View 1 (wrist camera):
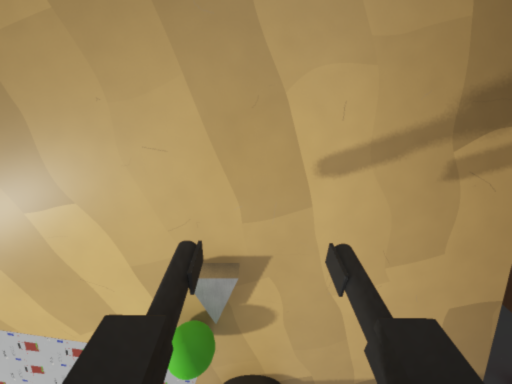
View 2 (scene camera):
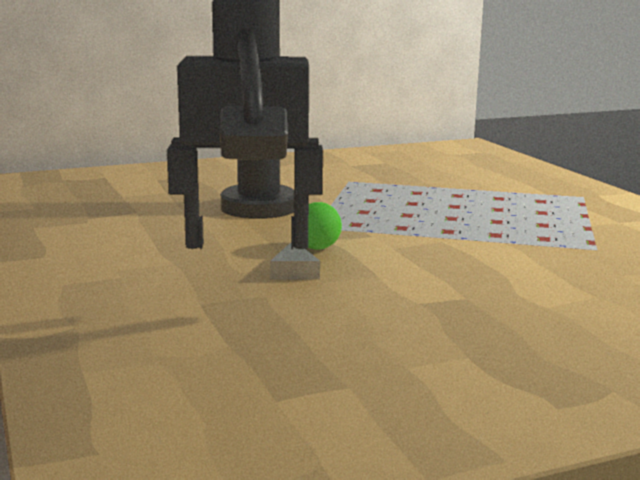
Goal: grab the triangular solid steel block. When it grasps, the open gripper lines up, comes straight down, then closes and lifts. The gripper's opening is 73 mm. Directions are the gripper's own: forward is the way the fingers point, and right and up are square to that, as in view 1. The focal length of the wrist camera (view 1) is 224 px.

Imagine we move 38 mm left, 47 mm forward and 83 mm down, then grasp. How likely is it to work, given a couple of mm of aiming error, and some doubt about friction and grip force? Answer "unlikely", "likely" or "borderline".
likely

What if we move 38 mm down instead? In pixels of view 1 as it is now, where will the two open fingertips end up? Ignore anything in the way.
(207, 294) and (316, 296)

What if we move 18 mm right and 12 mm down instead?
(234, 265) and (352, 267)

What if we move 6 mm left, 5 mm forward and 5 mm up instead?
(194, 238) and (316, 241)

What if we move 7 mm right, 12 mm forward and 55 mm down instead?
(220, 297) and (317, 298)
